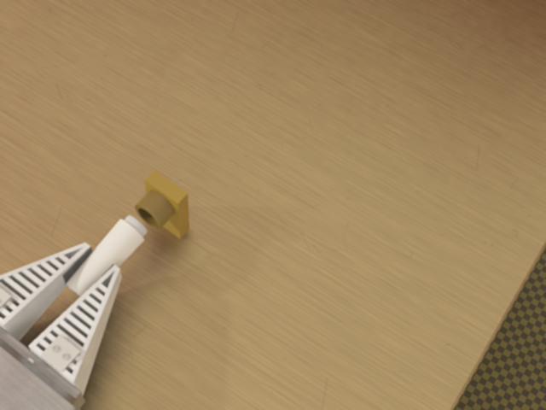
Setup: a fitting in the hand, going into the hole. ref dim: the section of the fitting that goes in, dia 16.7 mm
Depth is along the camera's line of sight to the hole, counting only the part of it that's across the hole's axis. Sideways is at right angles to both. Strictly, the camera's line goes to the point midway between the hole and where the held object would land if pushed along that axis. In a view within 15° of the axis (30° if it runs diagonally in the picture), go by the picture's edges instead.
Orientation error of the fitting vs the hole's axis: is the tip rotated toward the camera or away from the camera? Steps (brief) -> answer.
If it were straight, the fitting would be seen about 72° from end-on
It's seen about 82° from end-on
Its back end leans 82 - 72 = 10° away from the camera, so its tip points toward the camera
=> toward
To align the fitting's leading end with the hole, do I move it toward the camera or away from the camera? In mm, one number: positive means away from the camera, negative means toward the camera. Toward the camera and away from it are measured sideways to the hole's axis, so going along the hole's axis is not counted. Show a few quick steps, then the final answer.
Tip at (138, 223), hole at (147, 217)
Gap along the axis ≈ 10.2 mm
Pushed straight in, it lands at (148, 212)
Its miss has a component of 3.6 px toward the camera
Scale that way ≈ 0.49 px/mm
Offset = 3.6 / 0.49 = 7.3 mm
=> 7.3
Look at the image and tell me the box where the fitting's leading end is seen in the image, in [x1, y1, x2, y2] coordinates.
[129, 215, 147, 231]
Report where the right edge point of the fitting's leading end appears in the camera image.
(147, 231)
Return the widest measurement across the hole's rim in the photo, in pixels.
25
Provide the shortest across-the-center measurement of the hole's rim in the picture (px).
8
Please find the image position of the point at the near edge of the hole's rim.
(150, 214)
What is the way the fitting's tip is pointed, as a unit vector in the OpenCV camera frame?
[0.63, -0.73, 0.25]
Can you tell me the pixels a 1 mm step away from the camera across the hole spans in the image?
0.5
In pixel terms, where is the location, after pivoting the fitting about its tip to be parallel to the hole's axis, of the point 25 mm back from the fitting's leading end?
(112, 249)
